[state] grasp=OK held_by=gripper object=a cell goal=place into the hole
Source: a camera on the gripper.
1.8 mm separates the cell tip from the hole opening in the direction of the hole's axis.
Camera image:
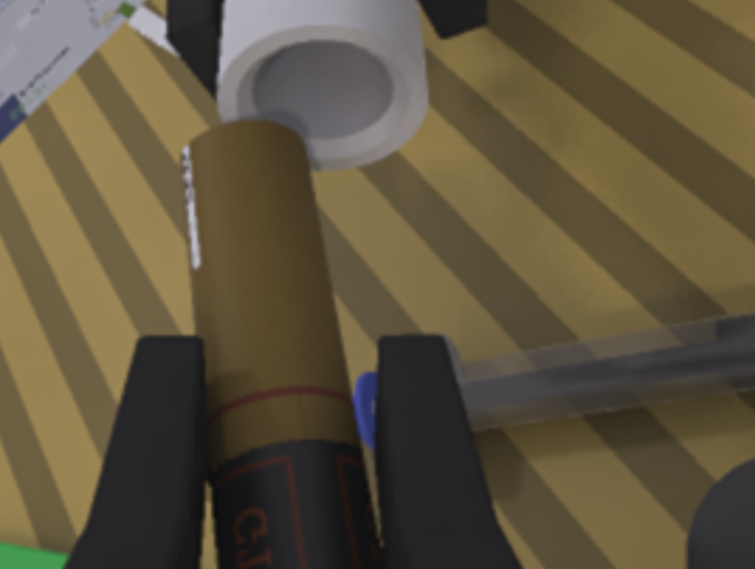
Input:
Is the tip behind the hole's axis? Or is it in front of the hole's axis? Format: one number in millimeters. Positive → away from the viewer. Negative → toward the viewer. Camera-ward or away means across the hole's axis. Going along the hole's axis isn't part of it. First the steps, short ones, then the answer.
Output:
Tip at (243, 157), hole at (322, 102)
Gap along the axis ≈ 1.8 mm
Pushed straight in, it lands at (243, 147)
Its miss has a component of 46.5 px away from the viewer
Scale that way ≈ 4.81 px/mm
Offset = 46.5 / 4.81 = 9.7 mm
=> 9.7

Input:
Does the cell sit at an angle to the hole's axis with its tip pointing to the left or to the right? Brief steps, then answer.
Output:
Tip at (243, 157)
50 mm back along its center line: (292, 513)
If it were straight, that would be at (224, 501)
The difference has a component of 68.1 px to the right
At about 8.94 px/mm, that's 68.1 / 8.94 = 7.6 mm
Its rear end leans asin(7.6 / 50) = 9° that way, so its tip points to the left
=> Left

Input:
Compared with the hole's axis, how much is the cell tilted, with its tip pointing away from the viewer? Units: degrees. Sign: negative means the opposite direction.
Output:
-5
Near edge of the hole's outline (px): (325, 50)
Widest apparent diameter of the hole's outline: 144 px
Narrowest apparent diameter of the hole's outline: 99 px
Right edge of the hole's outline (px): (394, 104)
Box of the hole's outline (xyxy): [251, 50, 394, 150]
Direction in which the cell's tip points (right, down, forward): [-0.14, -0.74, 0.65]
